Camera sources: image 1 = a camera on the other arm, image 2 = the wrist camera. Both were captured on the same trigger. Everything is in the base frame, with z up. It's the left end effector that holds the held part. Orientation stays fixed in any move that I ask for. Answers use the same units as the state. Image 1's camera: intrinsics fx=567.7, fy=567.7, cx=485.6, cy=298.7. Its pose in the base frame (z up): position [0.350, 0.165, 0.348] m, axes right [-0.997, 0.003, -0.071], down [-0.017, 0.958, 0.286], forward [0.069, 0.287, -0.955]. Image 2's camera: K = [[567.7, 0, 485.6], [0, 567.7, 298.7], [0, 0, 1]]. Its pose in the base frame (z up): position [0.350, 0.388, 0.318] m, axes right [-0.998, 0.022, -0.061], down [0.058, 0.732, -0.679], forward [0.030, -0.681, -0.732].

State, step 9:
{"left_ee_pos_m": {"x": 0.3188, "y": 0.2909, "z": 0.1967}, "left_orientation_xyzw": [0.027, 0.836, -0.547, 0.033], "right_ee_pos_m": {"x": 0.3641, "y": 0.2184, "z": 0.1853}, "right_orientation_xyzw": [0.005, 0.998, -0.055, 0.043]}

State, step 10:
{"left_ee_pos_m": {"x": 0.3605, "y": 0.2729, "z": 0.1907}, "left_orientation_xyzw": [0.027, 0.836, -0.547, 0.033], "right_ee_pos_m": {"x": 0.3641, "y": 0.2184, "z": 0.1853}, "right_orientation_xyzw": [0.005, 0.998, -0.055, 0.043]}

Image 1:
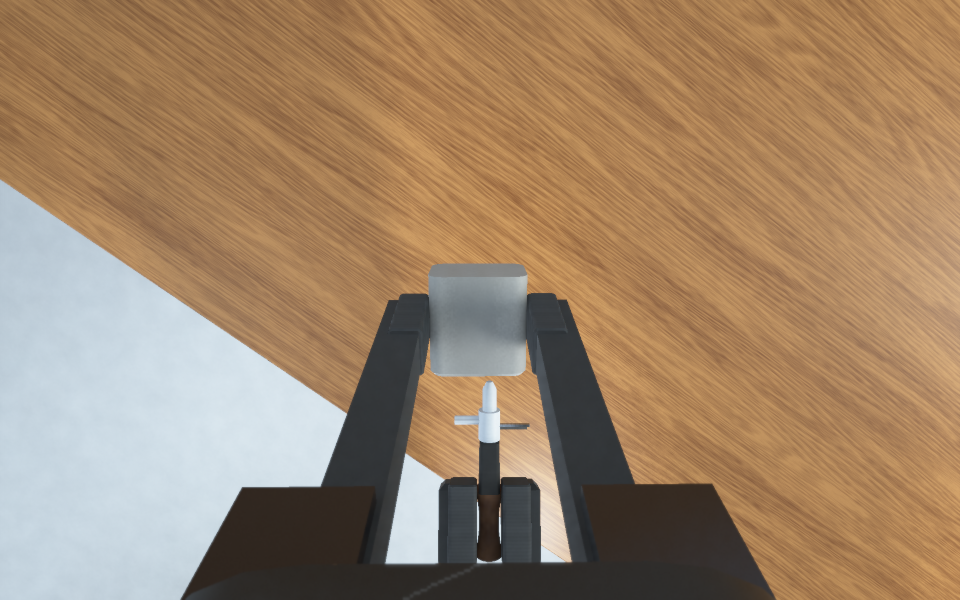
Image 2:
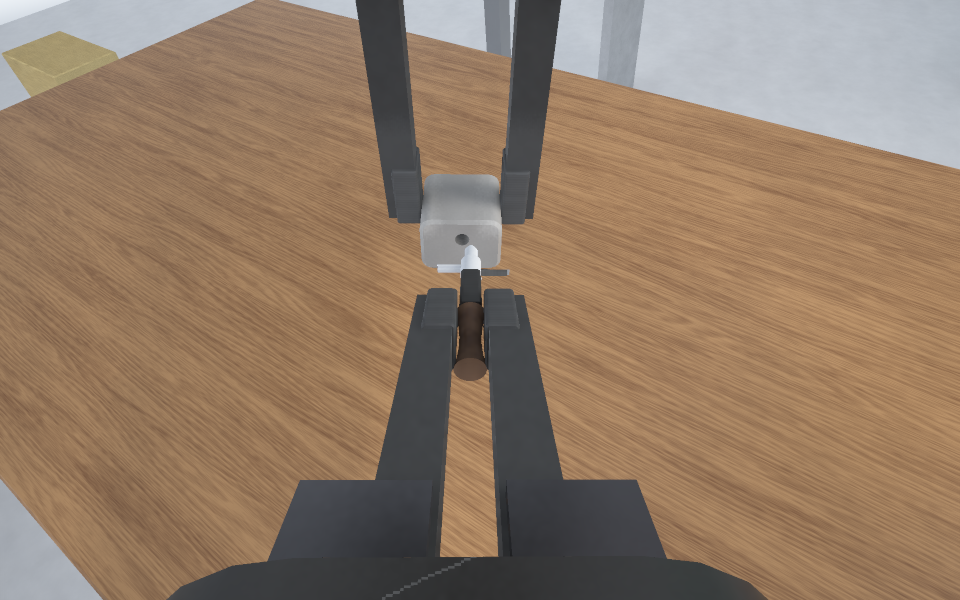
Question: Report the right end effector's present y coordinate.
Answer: 0.2184
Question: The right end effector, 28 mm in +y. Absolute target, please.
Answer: {"x": 0.3641, "y": 0.2464, "z": 0.1853}
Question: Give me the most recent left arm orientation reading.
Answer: [0.027, 0.836, -0.547, 0.033]
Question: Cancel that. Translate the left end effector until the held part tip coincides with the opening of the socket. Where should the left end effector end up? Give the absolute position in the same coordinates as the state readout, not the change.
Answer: {"x": 0.3636, "y": 0.2686, "z": 0.1906}
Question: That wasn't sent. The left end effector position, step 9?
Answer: {"x": 0.3188, "y": 0.2909, "z": 0.1967}
